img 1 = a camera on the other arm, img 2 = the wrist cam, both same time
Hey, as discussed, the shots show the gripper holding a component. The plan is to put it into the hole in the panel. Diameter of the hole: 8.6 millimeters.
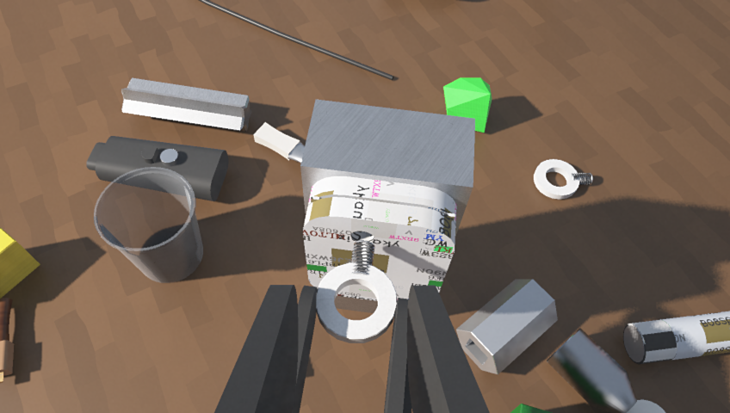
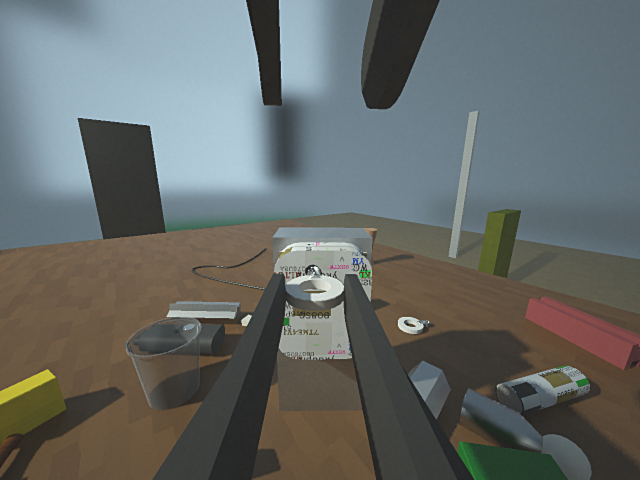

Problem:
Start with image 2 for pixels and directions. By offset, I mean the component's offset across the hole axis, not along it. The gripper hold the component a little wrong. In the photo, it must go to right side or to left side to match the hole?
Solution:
Left side

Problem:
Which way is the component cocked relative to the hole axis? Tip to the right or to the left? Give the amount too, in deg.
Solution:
0°
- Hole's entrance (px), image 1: (362, 236)
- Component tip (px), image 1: (364, 245)
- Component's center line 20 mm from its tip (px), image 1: (357, 296)
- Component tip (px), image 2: (314, 273)
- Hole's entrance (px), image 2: (312, 271)
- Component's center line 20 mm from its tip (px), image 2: (314, 289)
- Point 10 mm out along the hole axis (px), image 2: (312, 278)
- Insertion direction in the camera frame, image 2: [-0.02, -0.25, 0.97]
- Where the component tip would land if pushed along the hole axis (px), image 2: (314, 270)
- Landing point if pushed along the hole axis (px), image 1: (365, 236)
